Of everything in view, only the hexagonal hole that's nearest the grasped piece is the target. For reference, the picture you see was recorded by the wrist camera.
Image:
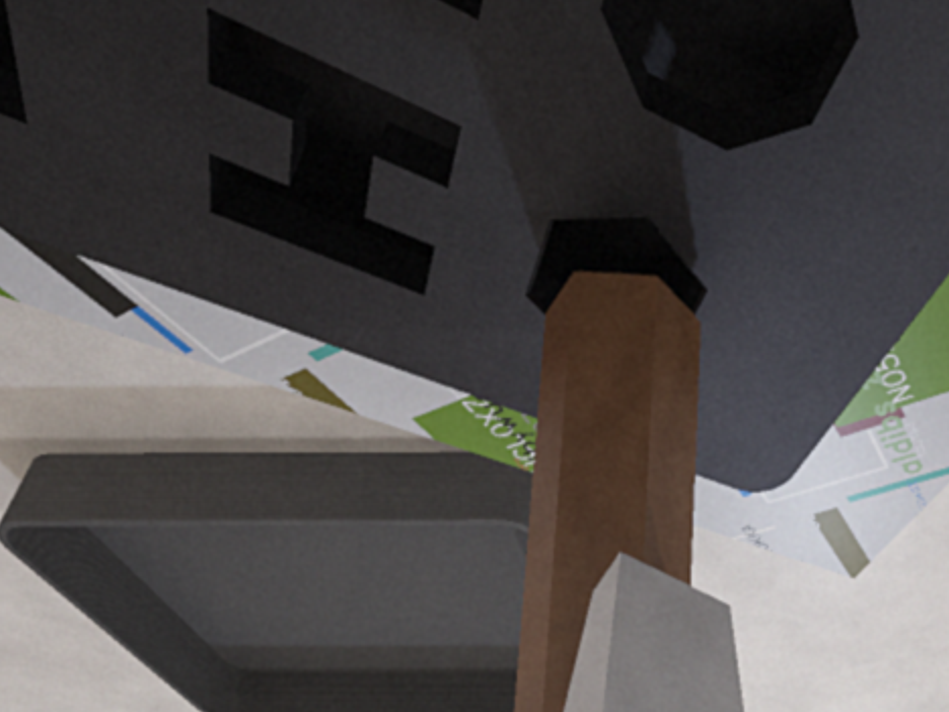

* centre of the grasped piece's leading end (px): (623, 312)
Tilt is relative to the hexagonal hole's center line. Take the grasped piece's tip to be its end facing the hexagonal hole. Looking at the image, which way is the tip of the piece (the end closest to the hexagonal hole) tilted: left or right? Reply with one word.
left
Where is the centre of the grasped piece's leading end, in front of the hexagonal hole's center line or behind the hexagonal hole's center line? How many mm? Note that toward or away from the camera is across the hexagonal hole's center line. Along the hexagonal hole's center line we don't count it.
in front, 0.6 mm
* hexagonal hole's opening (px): (616, 292)
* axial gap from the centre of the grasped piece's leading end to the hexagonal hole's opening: 4.2 mm
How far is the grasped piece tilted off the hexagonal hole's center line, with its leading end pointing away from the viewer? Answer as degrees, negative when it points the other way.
-16
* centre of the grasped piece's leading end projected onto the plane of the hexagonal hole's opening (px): (626, 290)
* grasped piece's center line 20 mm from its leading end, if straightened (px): (608, 426)
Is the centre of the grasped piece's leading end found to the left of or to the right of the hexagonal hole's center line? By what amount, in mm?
right, 1.3 mm
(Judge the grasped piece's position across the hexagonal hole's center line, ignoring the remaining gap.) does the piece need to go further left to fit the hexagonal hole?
yes
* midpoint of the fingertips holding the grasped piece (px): (599, 675)
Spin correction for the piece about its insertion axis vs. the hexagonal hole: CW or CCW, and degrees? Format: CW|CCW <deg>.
CCW 6
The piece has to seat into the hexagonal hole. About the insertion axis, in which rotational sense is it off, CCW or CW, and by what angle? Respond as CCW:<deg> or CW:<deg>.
CW:6
